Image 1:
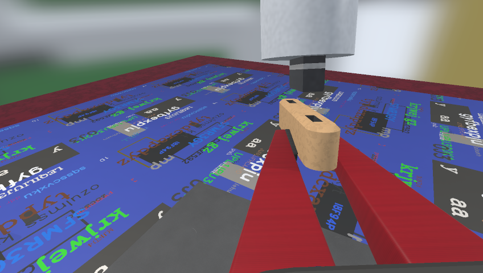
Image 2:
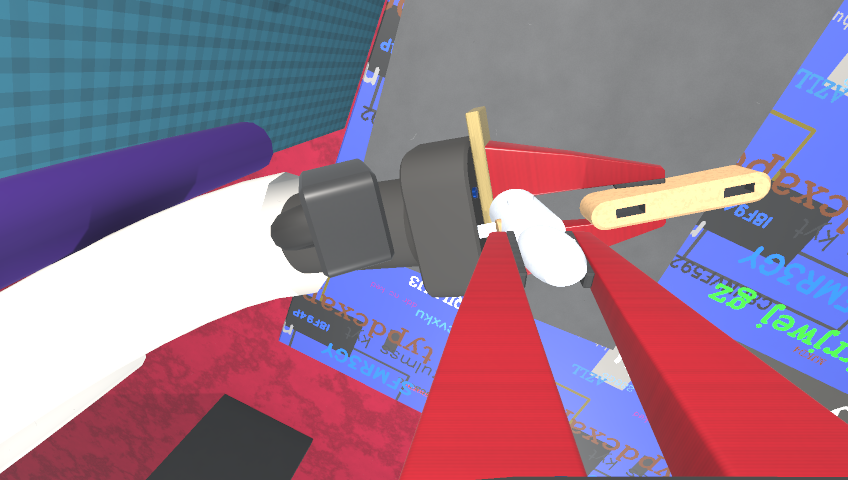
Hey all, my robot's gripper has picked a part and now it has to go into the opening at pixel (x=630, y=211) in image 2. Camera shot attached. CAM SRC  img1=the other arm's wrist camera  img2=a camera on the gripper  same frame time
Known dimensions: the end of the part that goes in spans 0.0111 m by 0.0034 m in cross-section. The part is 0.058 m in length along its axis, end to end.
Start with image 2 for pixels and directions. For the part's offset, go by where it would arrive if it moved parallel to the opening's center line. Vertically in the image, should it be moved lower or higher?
Lower
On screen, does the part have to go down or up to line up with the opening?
Down
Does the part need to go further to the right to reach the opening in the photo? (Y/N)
Y
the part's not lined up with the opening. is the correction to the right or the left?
to the right
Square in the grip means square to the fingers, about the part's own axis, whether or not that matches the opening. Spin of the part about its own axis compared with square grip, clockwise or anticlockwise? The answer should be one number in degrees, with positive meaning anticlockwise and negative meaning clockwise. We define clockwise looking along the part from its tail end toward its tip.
11
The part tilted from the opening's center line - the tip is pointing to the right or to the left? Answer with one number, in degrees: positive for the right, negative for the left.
-2
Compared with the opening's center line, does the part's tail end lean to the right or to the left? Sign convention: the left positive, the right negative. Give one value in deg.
-2
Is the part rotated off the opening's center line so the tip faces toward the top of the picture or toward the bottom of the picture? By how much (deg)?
1 deg down
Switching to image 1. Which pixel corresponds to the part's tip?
(304, 89)
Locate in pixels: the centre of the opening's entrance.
(313, 118)
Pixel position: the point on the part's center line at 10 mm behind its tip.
(305, 29)
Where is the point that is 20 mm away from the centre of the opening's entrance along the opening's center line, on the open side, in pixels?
(316, 66)
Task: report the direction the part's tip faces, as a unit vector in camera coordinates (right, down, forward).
[0.04, 0.97, 0.25]
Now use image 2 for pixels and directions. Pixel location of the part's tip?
(510, 206)
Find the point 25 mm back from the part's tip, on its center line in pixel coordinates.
(528, 227)
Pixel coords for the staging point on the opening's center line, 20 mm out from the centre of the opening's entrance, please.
(656, 227)
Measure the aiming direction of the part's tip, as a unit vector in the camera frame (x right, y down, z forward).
[-0.03, -0.32, 0.95]
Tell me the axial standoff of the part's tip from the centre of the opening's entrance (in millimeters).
17.3
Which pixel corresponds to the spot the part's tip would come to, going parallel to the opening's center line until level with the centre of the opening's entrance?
(502, 194)
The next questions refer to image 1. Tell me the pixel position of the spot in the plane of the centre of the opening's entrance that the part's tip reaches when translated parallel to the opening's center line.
(300, 176)
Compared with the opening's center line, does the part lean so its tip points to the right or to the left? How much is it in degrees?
2 deg right
